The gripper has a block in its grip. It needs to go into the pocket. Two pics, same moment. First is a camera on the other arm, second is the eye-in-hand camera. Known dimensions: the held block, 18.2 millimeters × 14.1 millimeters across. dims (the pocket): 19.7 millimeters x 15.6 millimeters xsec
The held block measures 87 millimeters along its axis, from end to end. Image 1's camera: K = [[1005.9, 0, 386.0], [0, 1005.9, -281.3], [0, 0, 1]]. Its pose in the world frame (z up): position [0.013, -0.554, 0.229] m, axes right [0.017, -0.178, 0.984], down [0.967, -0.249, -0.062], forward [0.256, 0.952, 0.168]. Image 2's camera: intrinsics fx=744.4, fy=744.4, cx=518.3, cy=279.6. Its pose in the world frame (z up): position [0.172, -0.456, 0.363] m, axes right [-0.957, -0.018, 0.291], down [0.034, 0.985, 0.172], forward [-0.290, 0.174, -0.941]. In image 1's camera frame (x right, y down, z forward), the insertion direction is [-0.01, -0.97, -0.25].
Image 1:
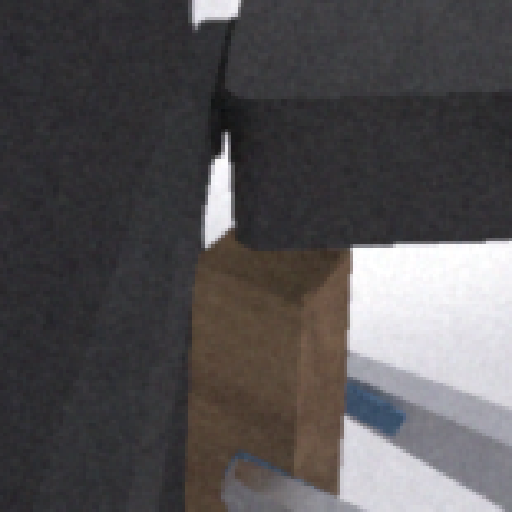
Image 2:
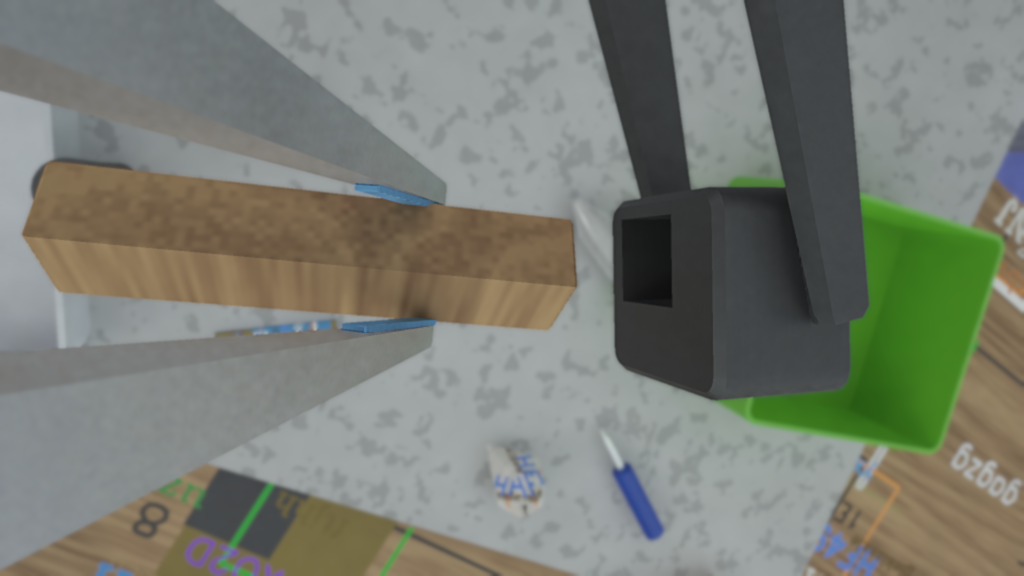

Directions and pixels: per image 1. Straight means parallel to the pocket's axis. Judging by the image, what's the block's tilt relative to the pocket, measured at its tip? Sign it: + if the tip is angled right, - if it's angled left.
5°
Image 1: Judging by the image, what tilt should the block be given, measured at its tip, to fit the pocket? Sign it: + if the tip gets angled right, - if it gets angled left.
-5°
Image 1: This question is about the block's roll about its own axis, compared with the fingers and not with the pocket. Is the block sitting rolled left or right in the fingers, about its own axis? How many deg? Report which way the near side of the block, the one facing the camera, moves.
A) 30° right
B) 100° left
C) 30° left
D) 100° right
C
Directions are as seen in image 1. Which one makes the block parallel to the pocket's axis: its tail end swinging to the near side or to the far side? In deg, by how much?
far side, 7°
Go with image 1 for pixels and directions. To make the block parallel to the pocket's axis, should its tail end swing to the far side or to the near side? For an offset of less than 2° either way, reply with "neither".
far side
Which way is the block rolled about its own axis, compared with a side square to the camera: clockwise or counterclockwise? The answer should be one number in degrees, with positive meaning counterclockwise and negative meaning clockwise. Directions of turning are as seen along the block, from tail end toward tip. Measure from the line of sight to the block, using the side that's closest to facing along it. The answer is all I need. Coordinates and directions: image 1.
32
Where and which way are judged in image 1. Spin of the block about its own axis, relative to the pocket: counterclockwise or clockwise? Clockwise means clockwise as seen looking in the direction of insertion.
counterclockwise
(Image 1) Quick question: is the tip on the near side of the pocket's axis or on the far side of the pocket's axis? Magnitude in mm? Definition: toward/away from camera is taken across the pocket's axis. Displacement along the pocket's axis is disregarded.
far side, 3 mm
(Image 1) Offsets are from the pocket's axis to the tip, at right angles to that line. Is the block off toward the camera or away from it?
away
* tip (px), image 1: [275, 250]
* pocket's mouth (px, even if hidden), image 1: [352, 193]
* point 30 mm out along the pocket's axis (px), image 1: [356, 366]
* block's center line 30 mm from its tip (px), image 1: [266, 436]
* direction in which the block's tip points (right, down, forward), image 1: [0.06, -0.99, -0.13]
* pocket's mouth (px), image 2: [645, 260]
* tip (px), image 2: [562, 277]
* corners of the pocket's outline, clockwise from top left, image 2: [621, 219], [671, 214], [672, 308], [622, 301]
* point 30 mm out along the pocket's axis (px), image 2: [481, 265]
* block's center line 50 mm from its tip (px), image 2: [287, 251]
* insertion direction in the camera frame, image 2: [0.96, -0.03, 0.28]
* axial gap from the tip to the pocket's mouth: 12 mm
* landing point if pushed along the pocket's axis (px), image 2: [619, 275]
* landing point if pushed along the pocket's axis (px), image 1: [272, 181]
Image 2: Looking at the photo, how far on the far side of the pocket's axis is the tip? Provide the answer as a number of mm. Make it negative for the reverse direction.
11
